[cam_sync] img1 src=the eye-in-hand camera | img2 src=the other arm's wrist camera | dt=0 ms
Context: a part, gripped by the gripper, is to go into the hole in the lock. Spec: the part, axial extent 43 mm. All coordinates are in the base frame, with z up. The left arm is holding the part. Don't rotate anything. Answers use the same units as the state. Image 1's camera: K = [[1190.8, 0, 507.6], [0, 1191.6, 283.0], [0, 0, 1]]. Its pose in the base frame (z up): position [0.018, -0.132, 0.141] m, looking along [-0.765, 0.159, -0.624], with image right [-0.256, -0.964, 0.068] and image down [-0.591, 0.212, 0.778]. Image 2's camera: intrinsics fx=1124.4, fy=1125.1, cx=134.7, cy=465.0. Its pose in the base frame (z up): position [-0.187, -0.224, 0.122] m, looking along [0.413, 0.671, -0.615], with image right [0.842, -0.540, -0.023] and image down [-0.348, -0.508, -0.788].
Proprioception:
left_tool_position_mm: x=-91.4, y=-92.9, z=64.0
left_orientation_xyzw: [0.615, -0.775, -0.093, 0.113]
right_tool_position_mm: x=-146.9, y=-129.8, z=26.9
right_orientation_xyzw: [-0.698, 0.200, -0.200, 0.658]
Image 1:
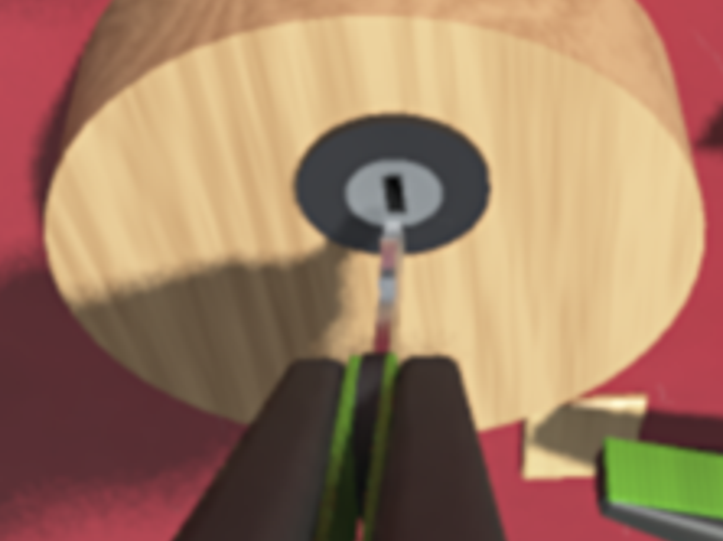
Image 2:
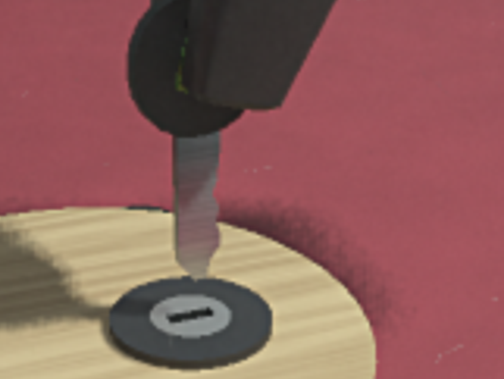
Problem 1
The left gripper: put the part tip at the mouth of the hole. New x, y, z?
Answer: x=-92.6, y=-92.5, z=57.1

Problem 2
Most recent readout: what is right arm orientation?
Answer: [-0.698, 0.200, -0.200, 0.658]
